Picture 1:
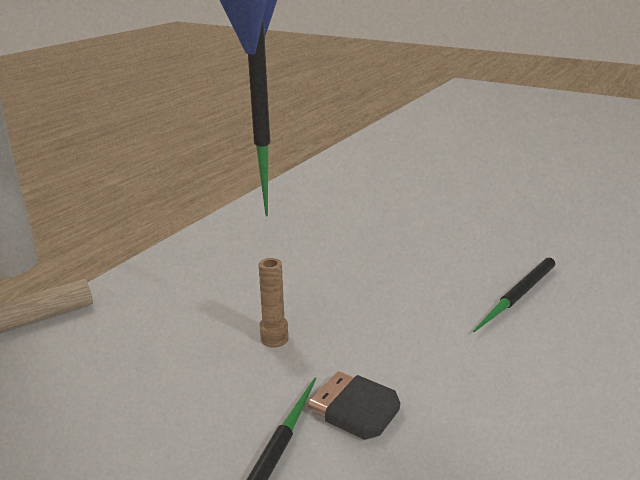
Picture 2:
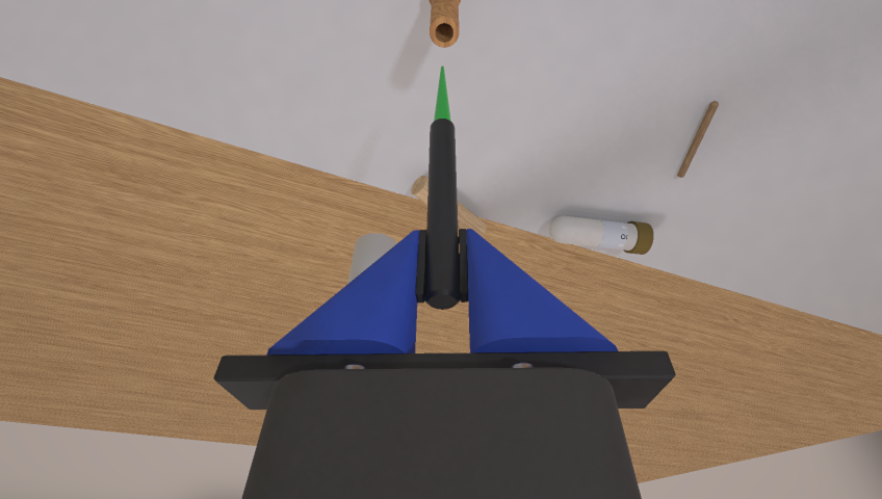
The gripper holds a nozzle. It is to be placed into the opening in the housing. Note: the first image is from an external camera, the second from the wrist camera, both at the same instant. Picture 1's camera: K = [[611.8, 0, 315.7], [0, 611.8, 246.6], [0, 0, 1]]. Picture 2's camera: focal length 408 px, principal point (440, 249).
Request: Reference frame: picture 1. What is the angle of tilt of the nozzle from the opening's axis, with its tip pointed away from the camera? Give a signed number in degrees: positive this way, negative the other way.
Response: 1
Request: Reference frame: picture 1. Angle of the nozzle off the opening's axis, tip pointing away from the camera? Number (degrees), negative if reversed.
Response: 1
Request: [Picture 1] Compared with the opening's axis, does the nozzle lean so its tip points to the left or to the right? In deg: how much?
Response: 0 degrees
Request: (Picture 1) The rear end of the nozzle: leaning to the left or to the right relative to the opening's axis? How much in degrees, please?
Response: 0 degrees
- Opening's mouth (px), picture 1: (270, 263)
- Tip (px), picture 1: (266, 215)
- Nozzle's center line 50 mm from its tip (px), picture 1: (261, 136)
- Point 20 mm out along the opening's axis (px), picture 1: (268, 235)
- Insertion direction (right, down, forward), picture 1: [0.01, 0.88, 0.48]
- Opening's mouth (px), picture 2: (444, 32)
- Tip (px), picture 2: (442, 67)
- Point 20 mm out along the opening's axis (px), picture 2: (444, 52)
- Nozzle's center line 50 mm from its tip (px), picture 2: (442, 135)
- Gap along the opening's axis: 32.6 mm
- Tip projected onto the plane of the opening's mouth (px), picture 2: (443, 34)
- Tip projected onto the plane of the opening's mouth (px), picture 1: (269, 262)
